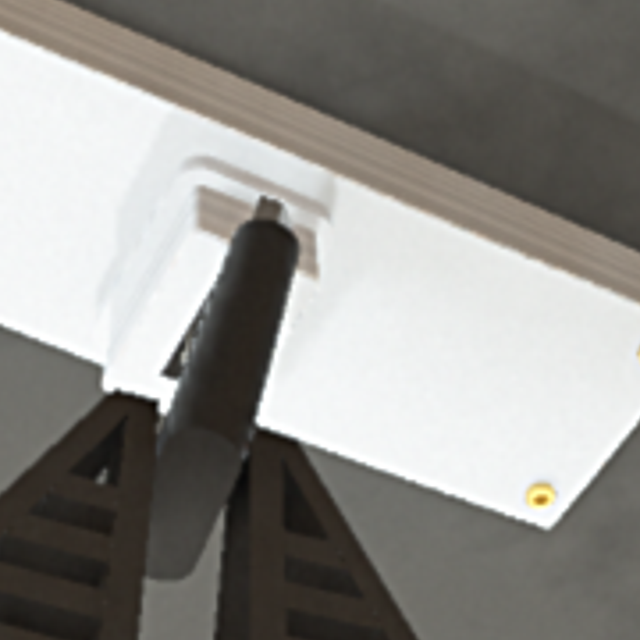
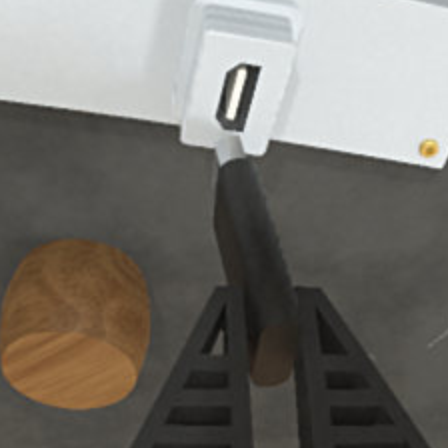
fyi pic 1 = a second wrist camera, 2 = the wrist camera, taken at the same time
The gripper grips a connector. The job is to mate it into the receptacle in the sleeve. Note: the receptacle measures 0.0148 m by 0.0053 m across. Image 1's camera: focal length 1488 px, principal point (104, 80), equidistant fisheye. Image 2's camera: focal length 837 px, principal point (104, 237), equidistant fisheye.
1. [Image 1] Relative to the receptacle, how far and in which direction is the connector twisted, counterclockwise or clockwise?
It's twisted 8° counterclockwise.
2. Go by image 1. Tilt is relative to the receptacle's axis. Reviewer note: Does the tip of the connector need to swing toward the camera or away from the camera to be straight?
The tip needs to swing 5° toward the camera.
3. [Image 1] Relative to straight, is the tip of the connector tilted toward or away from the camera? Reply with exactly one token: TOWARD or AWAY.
AWAY
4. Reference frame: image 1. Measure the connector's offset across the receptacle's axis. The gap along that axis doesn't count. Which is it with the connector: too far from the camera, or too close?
Too close to the camera, 13.2 mm.
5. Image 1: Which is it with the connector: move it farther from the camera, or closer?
Move it farther from the camera, 13.2 mm.
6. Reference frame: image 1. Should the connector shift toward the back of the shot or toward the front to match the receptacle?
Toward the back
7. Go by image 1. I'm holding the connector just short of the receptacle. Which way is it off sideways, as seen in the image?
Right.
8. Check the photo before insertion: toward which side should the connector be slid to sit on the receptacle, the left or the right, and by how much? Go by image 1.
The left, 5.6 mm
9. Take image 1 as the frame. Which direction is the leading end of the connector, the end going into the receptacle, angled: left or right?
right
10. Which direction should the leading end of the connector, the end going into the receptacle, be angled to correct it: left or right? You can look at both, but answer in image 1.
left
